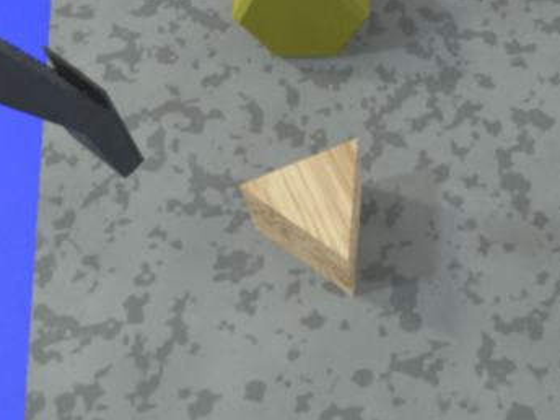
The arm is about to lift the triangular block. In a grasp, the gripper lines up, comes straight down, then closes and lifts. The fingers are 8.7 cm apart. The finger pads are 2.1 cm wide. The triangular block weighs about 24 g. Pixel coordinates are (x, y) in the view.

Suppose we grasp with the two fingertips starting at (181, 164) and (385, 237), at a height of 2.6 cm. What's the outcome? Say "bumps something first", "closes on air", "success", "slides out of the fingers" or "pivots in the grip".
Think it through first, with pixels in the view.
Way in: clear.
The fingers overlap it by 1.0 cm from their tips.
Width at the pads: 4.4 cm
Once gripped, the pads press on it about 5° from head-on.
Weight: about 24 g
Center of mass: (319, 214), 0.5 cm horizontally from the middle of where it's gripped
The pads can hold that.
Answer: success
